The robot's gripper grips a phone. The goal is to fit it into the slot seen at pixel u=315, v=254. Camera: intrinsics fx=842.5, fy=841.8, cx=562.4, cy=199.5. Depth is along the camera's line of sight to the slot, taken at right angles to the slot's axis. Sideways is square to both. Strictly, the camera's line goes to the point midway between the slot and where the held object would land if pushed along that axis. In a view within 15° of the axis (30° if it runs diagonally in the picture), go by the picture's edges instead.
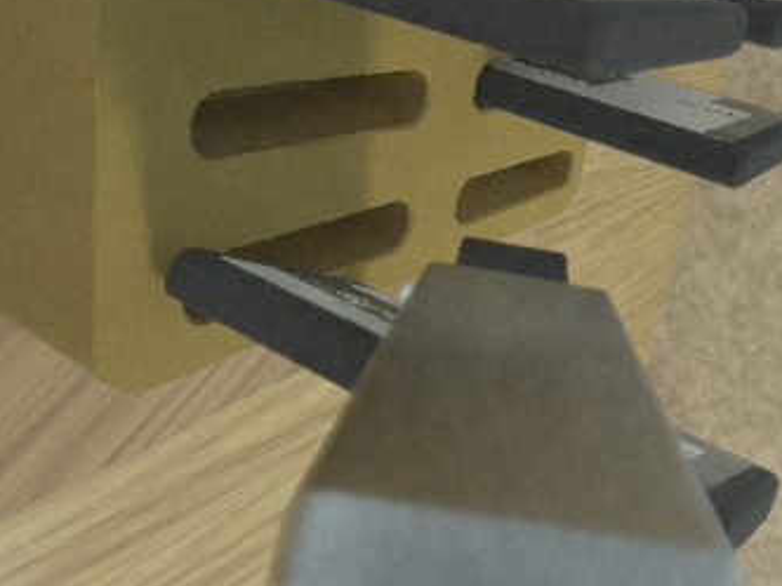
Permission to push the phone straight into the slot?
No. Roll the phone 26° counterclockwise, as seen from its tail end. Shift the phone 9.1 mm toward the top of the picture and 6.1 mm to the far side. Then guide it straight in.
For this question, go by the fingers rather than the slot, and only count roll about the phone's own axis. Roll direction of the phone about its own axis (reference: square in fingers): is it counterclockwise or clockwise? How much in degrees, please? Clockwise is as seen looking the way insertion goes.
clockwise, 26°
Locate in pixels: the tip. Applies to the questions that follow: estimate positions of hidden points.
(277, 287)
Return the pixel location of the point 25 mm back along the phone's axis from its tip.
(377, 336)
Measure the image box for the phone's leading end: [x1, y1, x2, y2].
[167, 252, 359, 314]
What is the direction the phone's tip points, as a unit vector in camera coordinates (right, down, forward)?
[-0.86, -0.31, 0.40]
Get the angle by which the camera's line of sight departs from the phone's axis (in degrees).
52°
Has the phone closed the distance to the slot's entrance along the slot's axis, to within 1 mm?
yes
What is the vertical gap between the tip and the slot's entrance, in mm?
0.8 mm
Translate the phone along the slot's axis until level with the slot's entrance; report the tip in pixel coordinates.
(274, 286)
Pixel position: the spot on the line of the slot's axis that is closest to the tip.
(318, 255)
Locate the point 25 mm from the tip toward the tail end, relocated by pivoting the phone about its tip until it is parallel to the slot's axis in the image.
(375, 338)
